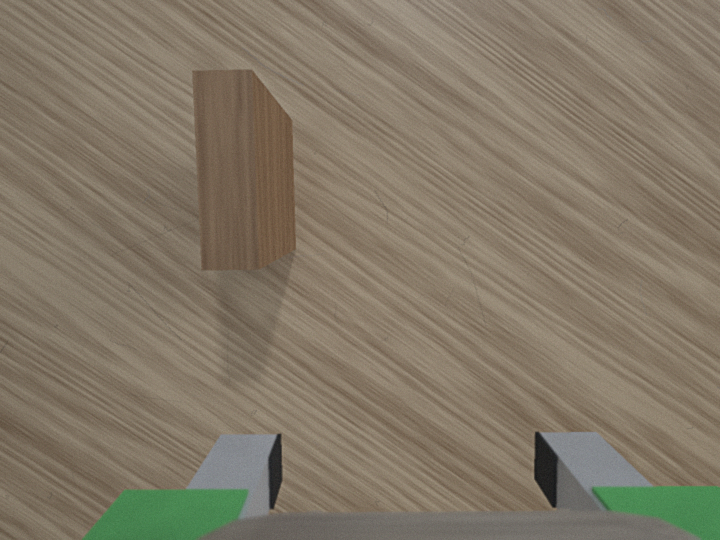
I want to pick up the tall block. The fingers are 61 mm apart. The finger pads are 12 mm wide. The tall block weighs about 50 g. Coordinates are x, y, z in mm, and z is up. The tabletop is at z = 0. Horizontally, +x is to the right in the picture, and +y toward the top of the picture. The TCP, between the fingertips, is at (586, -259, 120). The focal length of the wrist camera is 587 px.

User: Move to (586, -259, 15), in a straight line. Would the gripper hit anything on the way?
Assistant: No
